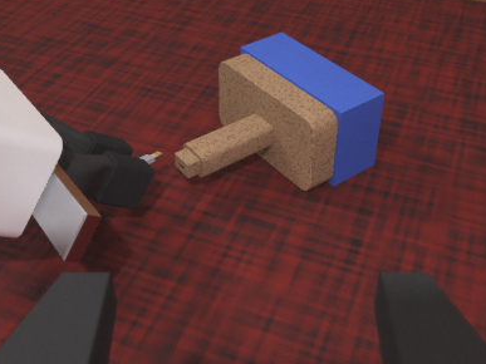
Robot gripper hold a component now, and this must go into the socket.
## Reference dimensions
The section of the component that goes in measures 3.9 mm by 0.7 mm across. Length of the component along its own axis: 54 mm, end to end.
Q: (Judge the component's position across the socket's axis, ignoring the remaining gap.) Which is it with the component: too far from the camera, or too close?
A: Too far from the camera, 3.5 mm.

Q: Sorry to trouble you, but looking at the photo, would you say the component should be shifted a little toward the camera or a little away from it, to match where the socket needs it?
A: toward

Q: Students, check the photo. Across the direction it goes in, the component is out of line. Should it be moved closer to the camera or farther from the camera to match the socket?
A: Closer

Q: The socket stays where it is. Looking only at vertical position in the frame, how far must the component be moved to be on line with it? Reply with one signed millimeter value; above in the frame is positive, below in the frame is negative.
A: -8.4 mm
